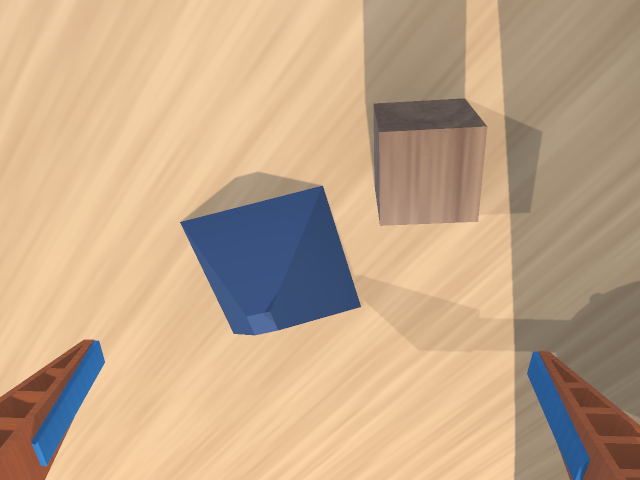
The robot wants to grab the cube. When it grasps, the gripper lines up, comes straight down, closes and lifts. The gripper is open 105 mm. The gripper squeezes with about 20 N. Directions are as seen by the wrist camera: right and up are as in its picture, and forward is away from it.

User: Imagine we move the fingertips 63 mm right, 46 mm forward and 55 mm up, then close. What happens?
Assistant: It's held firmly, and lifts cleanly.

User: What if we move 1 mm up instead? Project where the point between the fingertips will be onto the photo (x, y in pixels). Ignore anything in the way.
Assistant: (313, 352)

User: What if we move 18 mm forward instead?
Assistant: (314, 342)
